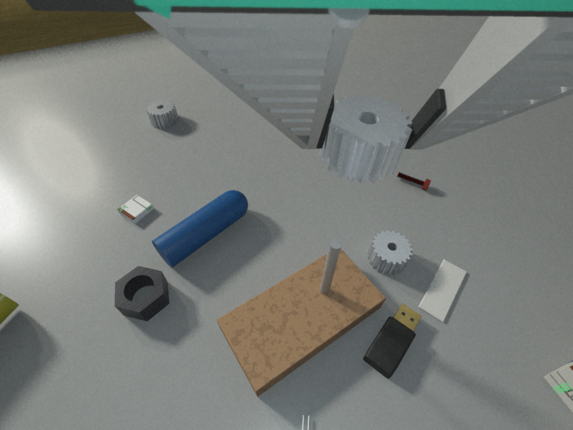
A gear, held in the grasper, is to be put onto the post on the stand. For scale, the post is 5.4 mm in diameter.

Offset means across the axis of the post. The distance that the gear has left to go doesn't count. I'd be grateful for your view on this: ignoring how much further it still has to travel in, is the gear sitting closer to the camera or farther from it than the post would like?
closer
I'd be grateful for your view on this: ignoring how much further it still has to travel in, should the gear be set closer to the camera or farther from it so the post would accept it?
farther
